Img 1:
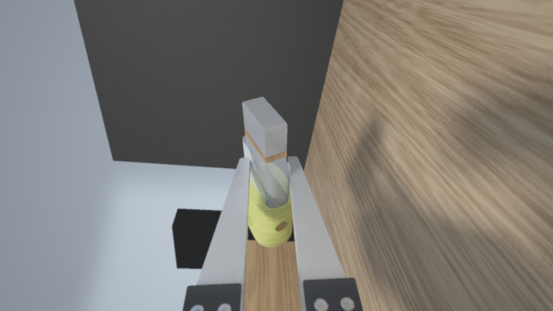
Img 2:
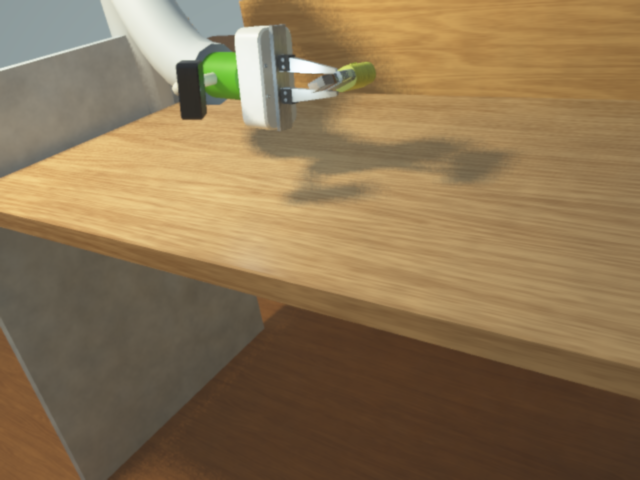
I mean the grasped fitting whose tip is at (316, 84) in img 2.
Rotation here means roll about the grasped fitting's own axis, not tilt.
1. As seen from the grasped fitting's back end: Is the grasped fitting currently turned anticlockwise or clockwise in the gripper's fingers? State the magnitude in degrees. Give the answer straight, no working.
clockwise, 25 degrees
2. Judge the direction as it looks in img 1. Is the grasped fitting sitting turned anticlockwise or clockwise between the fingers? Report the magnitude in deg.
anticlockwise, 25 degrees
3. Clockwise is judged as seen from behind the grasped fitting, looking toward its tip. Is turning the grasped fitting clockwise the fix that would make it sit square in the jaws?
no
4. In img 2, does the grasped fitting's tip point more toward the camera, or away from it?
toward
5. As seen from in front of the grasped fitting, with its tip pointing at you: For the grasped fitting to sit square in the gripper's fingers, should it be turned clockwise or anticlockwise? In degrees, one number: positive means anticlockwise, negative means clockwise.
-25
